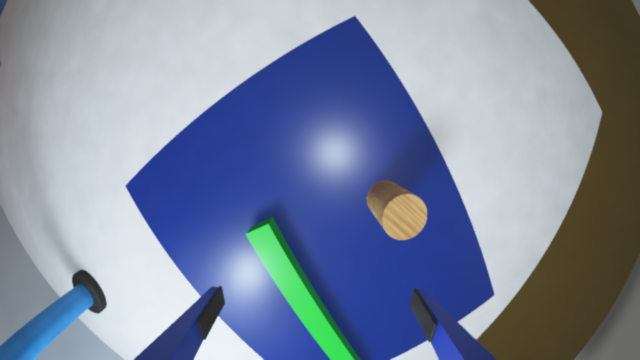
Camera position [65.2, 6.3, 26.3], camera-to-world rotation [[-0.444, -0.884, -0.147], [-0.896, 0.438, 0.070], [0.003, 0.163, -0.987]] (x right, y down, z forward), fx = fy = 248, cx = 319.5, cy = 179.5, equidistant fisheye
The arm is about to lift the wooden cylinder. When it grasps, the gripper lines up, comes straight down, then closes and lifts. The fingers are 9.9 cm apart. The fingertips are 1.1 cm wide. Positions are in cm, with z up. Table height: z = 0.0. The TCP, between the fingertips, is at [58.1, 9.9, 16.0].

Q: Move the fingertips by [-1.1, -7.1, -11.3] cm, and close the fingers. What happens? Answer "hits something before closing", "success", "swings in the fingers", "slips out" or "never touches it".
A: success
